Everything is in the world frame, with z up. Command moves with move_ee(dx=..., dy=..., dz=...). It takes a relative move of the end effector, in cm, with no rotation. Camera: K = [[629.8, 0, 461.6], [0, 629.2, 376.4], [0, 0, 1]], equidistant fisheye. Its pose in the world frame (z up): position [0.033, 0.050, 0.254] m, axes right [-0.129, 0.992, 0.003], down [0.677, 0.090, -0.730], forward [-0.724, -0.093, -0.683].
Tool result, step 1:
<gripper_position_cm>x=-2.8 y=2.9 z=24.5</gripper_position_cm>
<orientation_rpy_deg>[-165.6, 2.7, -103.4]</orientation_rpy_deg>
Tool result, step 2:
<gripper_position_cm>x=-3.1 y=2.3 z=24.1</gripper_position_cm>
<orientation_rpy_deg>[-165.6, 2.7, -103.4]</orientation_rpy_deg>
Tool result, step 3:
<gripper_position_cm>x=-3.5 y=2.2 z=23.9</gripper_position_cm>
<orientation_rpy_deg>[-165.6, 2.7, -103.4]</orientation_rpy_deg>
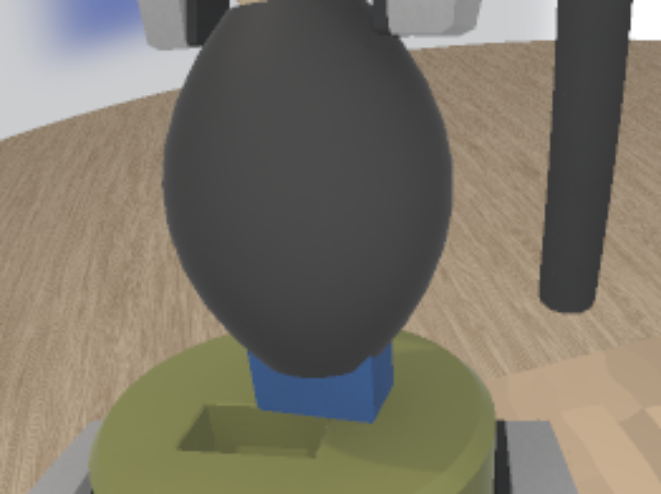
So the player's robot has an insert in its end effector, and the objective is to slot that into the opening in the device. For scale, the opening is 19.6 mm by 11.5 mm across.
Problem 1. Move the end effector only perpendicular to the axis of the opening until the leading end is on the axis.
move_ee(dx=0.6, dy=-0.8, dz=0.1)
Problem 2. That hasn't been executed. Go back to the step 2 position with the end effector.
move_ee(dx=0.4, dy=0.1, dz=0.2)
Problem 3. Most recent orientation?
[-165.6, 2.7, -103.4]
